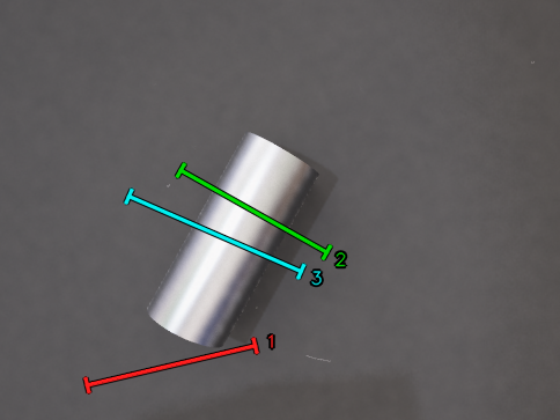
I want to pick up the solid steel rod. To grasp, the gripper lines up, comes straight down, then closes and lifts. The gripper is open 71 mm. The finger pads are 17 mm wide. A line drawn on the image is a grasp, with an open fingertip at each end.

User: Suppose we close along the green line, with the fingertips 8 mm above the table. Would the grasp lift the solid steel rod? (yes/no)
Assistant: yes
